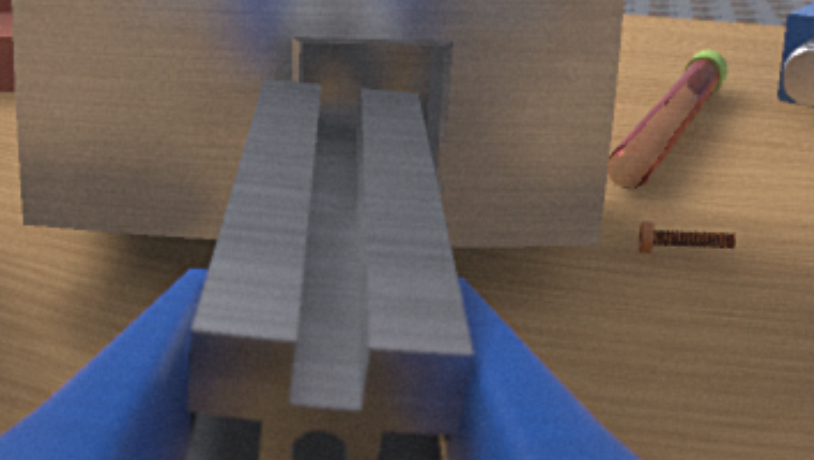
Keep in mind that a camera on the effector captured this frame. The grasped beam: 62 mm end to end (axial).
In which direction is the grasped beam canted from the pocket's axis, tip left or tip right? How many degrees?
0°
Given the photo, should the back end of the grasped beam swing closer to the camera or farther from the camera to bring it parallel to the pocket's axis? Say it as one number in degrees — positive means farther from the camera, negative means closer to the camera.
-1
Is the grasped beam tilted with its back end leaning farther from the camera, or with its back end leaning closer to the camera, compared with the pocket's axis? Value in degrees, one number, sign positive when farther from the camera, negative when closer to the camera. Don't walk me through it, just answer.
+1
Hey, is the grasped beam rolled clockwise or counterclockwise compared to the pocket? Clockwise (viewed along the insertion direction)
Clockwise
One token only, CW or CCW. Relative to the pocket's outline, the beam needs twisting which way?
CCW
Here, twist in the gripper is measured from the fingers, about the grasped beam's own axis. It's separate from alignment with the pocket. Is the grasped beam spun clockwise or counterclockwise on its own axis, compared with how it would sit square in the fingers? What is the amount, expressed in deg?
Clockwise, 4°
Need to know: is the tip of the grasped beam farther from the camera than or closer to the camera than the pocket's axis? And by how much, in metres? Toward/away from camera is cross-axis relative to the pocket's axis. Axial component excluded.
Farther, 0.002 m
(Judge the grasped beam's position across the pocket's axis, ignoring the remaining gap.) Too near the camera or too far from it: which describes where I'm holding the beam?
Too far from it.
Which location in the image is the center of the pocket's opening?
(369, 115)
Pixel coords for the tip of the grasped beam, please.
(333, 158)
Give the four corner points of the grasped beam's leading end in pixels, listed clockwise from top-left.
(264, 78), (417, 93), (399, 232), (252, 218)
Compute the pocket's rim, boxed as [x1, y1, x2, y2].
[296, 43, 445, 183]
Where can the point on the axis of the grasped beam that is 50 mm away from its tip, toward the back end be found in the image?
(323, 367)
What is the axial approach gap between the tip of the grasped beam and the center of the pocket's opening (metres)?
0.011 m
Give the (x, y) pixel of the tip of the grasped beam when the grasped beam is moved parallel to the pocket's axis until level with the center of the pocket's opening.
(334, 130)
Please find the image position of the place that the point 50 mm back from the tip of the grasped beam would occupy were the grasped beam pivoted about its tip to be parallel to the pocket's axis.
(327, 357)
